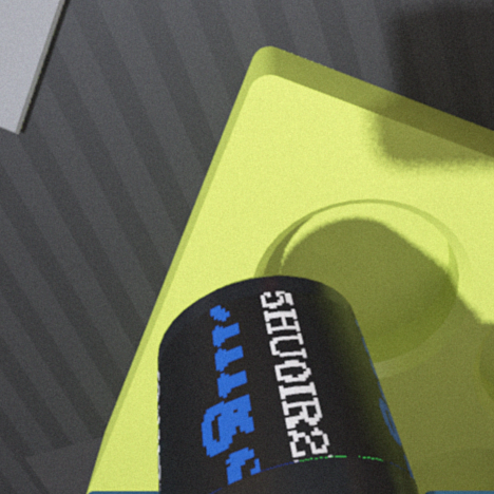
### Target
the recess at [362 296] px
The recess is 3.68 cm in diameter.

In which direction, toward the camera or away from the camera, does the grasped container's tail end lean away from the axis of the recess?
away
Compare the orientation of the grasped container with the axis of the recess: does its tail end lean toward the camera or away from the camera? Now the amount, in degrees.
11° away
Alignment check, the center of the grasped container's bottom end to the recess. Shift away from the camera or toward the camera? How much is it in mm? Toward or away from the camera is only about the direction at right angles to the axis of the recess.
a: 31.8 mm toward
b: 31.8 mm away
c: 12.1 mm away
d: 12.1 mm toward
c
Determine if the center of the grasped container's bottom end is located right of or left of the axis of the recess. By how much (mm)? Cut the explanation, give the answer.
17.3 mm left
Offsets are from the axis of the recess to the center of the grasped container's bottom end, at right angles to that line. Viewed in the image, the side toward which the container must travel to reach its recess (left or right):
Right
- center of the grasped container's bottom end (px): (258, 335)
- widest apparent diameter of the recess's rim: 201 px
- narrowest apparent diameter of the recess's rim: 161 px
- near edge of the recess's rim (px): (356, 209)
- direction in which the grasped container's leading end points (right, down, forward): [-0.20, -0.52, 0.83]
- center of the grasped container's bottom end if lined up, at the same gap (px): (382, 385)
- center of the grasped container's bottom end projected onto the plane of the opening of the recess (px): (260, 251)
